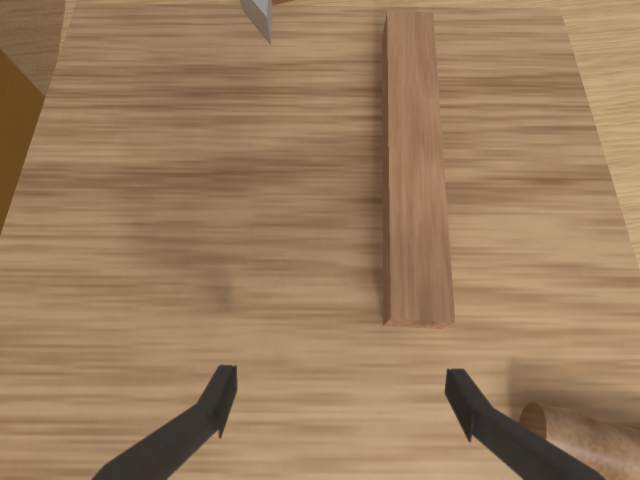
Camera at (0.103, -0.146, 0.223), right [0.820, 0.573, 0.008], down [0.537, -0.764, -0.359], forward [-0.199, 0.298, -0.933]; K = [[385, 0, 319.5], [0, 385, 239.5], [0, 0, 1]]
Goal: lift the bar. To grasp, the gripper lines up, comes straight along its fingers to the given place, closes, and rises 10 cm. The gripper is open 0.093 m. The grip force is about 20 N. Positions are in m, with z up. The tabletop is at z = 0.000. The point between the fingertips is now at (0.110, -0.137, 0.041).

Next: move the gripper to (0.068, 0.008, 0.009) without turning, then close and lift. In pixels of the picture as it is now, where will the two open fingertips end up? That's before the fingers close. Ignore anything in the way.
(338, 146) and (479, 149)

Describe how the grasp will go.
It's held firmly, and lifts cleanly.

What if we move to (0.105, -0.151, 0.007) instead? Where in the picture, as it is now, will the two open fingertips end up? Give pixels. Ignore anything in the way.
(226, 396) and (405, 399)

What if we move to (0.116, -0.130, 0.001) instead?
(267, 374) and (438, 377)

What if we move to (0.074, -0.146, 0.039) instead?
(166, 346) and (367, 349)

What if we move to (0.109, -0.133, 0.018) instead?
(251, 369) and (434, 372)

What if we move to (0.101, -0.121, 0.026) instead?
(248, 339) and (435, 342)
